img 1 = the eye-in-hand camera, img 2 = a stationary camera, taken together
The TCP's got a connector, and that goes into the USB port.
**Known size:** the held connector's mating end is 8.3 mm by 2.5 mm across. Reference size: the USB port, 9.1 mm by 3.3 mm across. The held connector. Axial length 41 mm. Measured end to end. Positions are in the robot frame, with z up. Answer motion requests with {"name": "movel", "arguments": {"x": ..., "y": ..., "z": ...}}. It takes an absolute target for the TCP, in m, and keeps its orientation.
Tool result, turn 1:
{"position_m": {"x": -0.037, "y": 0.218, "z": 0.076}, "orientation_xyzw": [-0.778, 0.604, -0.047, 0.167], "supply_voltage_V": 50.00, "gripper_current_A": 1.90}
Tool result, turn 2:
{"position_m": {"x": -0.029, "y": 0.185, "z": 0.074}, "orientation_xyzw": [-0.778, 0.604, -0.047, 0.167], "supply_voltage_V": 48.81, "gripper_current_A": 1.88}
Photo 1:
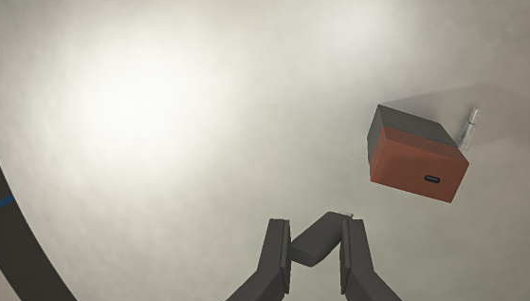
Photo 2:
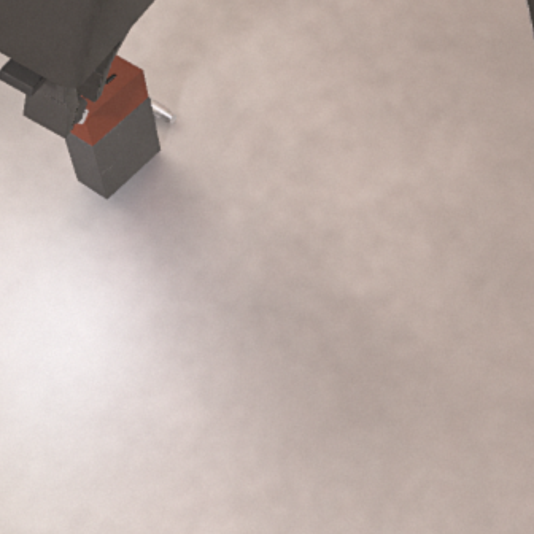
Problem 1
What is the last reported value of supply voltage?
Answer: 48.81 V
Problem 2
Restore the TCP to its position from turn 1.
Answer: {"name": "movel", "arguments": {"x": -0.037, "y": 0.218, "z": 0.076}}
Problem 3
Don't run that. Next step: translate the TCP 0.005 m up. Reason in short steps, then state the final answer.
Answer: Now at {"x": -0.029, "y": 0.185, "z": 0.074}
Move by {"x": 0.000, "y": 0.000, "z": 0.005}
x: -0.029 + 0.000 = -0.029
y: 0.185 + 0.000 = 0.185
z: 0.074 + 0.005 = 0.079
=> {"name": "movel", "arguments": {"x": -0.029, "y": 0.185, "z": 0.079}}
